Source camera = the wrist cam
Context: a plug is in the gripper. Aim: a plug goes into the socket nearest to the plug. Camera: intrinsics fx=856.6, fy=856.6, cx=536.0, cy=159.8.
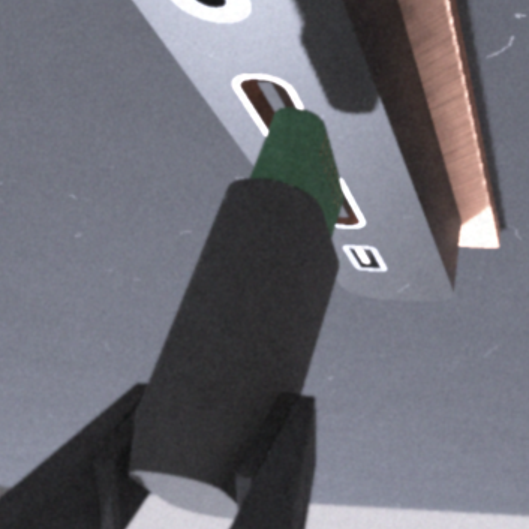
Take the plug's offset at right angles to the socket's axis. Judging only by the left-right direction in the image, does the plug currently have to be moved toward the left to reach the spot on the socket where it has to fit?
Yes

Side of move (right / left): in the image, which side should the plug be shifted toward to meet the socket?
Left

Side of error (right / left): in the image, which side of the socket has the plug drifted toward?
Right

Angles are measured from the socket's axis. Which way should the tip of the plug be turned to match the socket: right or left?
Left

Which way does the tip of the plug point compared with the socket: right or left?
Right

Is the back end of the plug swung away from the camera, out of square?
No

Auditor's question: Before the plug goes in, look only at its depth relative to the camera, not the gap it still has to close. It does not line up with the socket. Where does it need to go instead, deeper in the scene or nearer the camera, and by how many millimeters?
Deeper in the scene, 9 mm

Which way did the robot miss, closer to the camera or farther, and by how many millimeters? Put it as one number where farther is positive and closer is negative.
-9 mm

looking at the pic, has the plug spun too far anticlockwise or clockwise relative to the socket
clockwise

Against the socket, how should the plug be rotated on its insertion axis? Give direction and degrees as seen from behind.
Anticlockwise 4°
